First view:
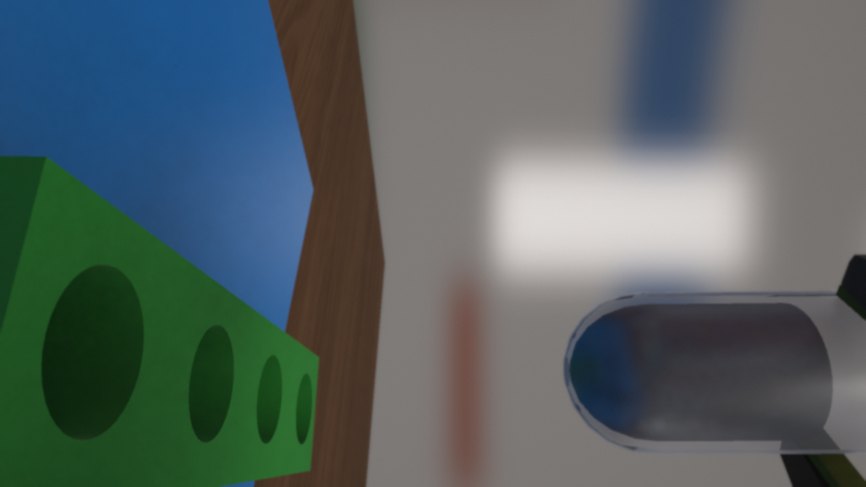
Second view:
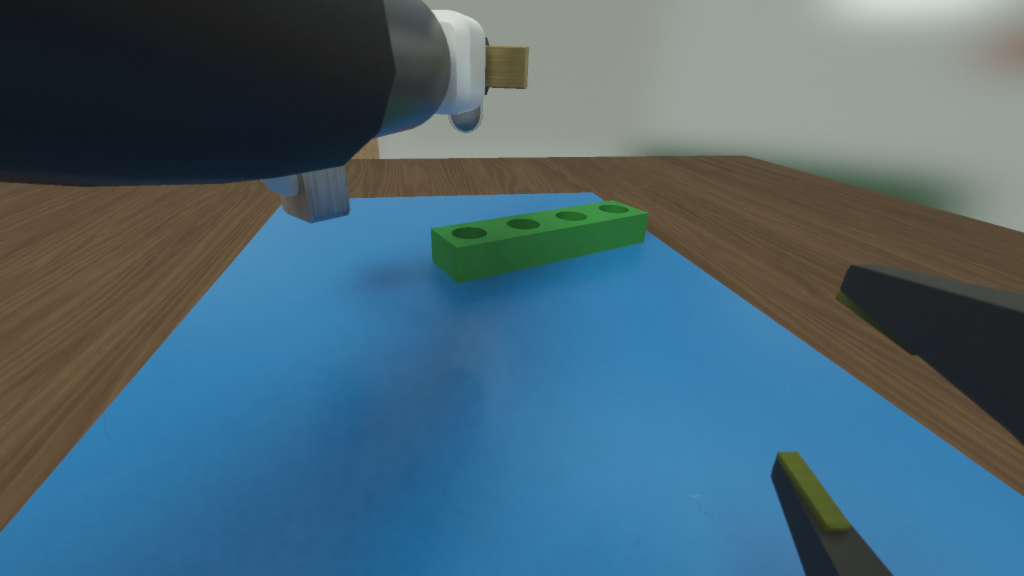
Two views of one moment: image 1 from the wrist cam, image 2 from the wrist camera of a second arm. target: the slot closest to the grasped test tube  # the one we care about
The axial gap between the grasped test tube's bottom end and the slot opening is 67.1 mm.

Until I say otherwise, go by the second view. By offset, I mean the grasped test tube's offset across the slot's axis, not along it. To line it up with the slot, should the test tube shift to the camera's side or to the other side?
the other side
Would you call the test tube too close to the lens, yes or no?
Yes
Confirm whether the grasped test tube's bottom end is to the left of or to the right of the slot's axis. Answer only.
left
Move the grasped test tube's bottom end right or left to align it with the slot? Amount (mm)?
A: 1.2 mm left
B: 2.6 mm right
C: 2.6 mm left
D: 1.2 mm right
D
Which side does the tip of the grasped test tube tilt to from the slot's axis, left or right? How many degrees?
1° right
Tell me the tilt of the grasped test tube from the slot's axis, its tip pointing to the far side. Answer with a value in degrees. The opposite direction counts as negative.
0
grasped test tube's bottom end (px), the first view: [566, 371]
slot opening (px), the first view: [100, 350]
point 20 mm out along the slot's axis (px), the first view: [236, 351]
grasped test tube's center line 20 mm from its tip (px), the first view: [713, 370]
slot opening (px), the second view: [469, 232]
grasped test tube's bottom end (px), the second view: [466, 132]
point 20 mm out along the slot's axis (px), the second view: [468, 204]
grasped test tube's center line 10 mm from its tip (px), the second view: [465, 115]
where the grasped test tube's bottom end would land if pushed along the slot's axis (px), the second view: [467, 234]
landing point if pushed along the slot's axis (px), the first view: [85, 366]
